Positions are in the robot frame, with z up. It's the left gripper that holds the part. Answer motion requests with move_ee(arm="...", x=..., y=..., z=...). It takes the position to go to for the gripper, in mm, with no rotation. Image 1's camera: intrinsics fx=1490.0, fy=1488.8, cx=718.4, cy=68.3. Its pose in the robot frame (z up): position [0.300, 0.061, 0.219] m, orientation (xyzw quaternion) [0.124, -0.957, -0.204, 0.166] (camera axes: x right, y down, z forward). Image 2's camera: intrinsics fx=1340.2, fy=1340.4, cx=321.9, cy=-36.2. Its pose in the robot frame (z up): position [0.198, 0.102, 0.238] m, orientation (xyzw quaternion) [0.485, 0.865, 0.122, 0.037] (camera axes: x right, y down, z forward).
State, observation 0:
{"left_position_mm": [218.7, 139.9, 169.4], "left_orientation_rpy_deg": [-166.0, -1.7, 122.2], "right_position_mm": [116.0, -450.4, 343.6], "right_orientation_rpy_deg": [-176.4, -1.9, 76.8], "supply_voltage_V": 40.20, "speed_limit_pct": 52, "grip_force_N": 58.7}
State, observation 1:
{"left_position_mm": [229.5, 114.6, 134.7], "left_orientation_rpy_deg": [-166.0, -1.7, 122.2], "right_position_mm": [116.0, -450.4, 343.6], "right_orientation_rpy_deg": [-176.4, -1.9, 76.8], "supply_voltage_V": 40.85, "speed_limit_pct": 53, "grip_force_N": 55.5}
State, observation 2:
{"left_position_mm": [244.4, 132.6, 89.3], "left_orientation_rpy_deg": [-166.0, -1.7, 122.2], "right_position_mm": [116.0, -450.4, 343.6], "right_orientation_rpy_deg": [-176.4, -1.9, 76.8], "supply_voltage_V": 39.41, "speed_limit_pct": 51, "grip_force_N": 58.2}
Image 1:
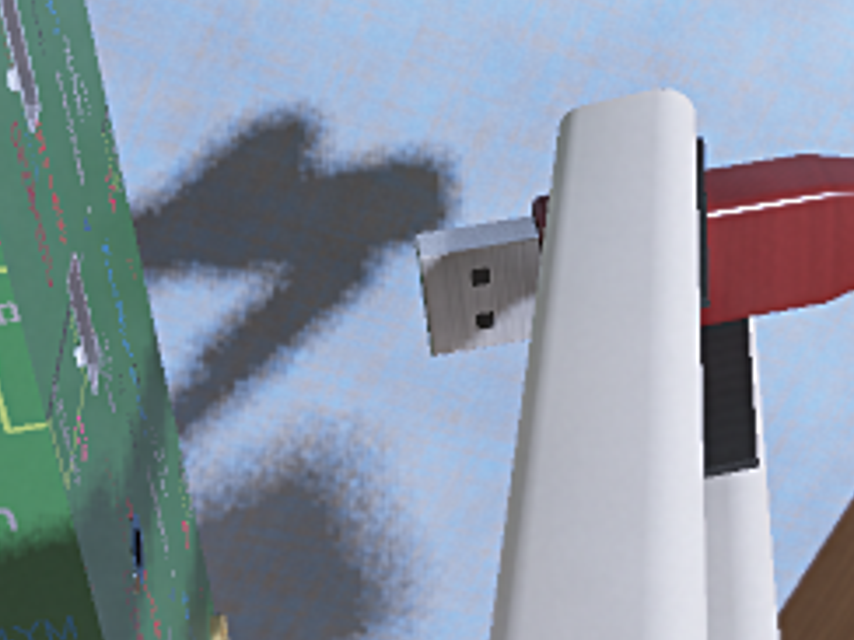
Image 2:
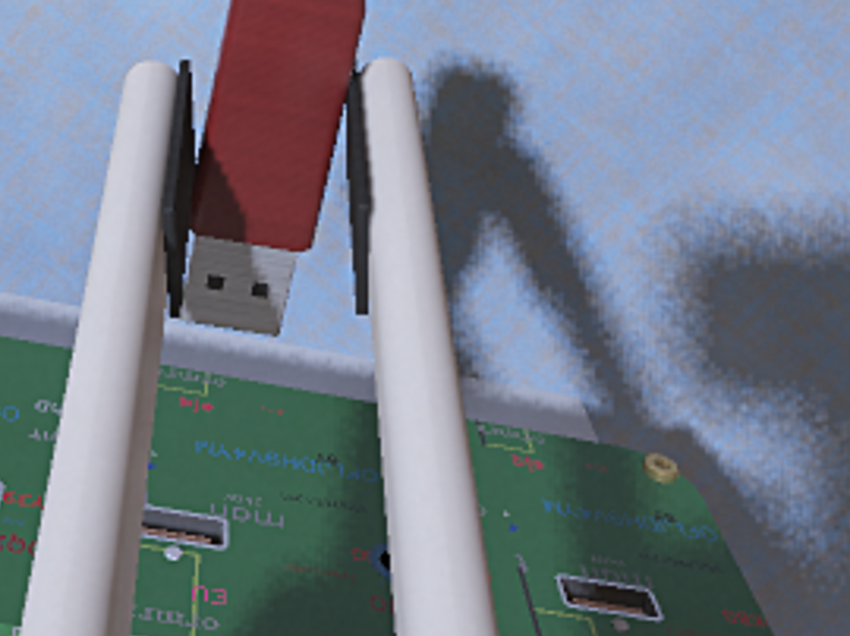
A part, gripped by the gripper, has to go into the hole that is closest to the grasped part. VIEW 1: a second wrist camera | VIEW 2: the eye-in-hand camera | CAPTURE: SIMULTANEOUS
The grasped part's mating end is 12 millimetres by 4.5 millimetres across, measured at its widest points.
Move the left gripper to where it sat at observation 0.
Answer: move_ee(arm="left", x=218.7, y=139.9, z=169.4)
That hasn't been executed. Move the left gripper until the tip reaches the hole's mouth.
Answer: move_ee(arm="left", x=274.7, y=142.8, z=85.0)
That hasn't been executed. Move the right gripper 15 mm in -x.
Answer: move_ee(arm="right", x=101.0, y=-450.4, z=343.6)
